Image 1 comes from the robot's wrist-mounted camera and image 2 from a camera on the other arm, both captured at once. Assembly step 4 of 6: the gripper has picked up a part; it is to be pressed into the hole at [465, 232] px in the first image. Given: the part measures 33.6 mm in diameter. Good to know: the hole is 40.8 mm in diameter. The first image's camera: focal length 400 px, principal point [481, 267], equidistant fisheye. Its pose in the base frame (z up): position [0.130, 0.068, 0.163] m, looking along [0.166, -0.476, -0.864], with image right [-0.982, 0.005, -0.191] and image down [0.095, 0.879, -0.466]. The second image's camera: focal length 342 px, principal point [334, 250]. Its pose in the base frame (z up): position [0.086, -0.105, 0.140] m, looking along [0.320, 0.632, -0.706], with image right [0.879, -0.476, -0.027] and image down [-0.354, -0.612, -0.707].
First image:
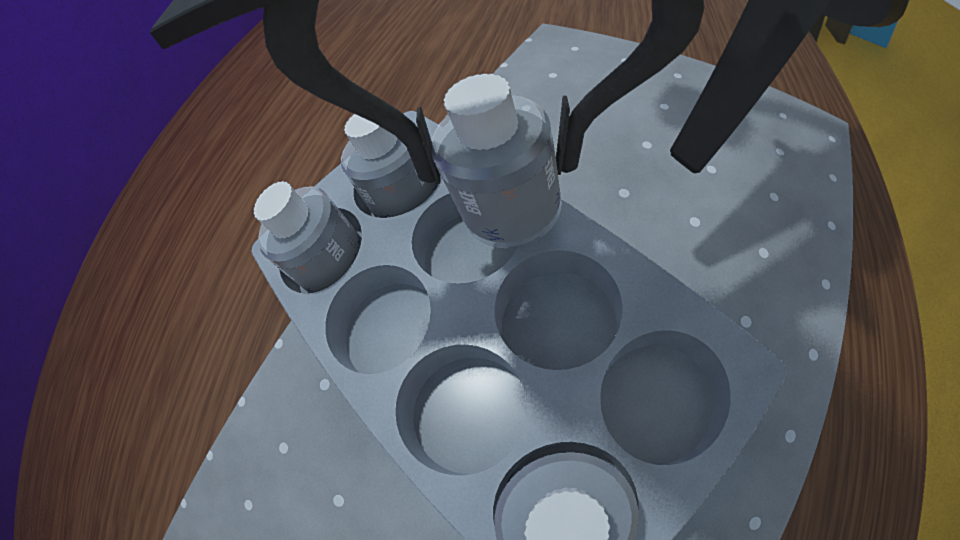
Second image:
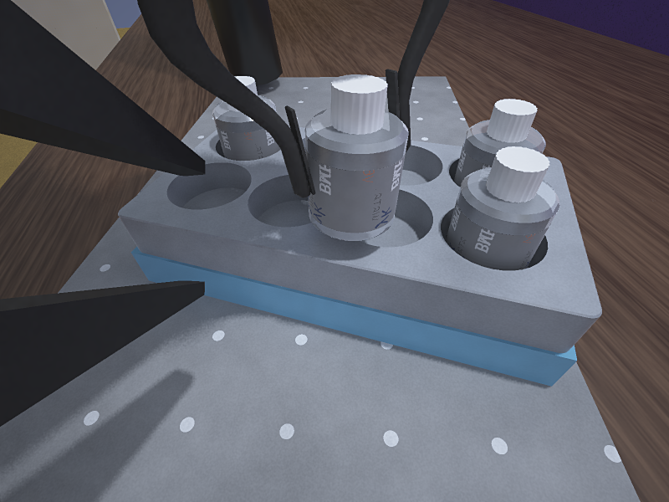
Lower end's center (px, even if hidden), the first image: [512, 208]
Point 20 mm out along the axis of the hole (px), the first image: [450, 198]
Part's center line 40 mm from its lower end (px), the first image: [485, 121]
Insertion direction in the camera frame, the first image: [0.19, 0.47, 0.86]
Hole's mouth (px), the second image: [385, 214]
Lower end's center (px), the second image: [351, 216]
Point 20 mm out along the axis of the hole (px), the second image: [389, 174]
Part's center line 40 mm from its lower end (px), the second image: [357, 115]
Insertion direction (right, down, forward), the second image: [0.03, 0.71, 0.71]
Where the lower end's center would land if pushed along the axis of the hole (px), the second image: [351, 231]
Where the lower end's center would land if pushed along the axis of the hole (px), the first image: [515, 222]
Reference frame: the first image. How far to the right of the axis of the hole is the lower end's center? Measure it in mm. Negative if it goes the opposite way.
18
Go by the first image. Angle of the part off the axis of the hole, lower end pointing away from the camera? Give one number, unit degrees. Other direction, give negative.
-1
